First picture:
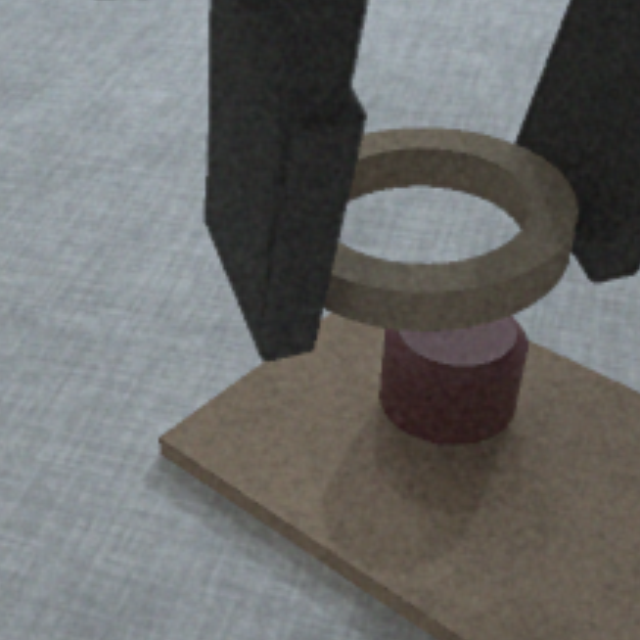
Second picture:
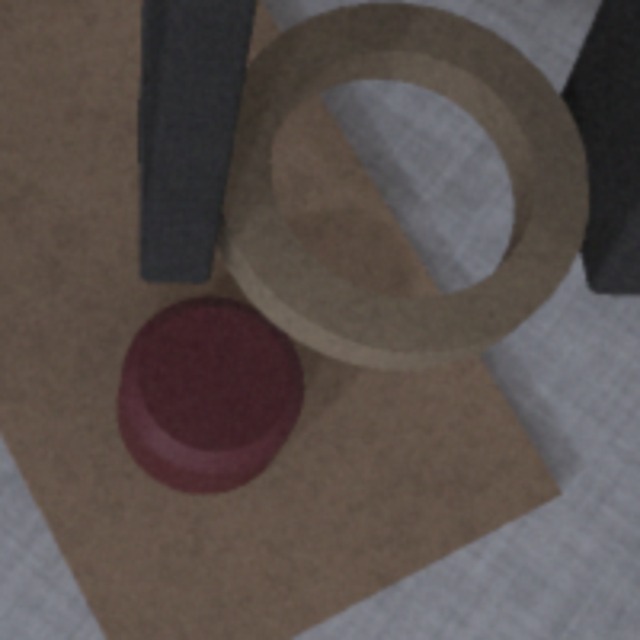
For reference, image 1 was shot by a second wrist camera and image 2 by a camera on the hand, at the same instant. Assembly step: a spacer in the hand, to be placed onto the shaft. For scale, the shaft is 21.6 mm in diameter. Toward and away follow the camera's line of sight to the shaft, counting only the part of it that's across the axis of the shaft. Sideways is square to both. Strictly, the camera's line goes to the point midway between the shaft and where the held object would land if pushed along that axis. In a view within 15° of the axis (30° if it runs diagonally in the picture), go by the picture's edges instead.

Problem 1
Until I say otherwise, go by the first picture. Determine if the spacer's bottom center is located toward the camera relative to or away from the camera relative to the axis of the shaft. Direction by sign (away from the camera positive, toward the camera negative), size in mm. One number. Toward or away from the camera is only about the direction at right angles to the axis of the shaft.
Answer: -17.2
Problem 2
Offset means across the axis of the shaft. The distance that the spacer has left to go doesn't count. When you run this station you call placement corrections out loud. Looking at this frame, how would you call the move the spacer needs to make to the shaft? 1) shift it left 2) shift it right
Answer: 2
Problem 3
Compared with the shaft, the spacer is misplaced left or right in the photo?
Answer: Left
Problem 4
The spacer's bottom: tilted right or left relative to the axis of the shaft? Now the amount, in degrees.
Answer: Right, 2 degrees
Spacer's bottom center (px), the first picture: [419, 241]
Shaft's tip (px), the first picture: [457, 328]
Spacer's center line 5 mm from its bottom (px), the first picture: [421, 207]
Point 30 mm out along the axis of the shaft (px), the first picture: [482, 151]
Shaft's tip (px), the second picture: [214, 378]
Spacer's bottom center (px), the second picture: [387, 196]
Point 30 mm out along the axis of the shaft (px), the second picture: [249, 287]
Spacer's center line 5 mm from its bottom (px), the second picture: [401, 175]
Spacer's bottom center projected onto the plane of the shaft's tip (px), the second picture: [336, 288]
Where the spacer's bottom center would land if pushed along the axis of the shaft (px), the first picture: [402, 397]
